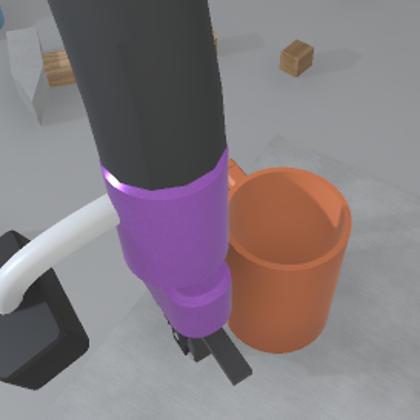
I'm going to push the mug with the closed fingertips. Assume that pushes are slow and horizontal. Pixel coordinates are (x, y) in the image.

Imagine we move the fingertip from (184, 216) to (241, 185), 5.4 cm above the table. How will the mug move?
It slides, and turns clockwise by about 30° (seen from above).
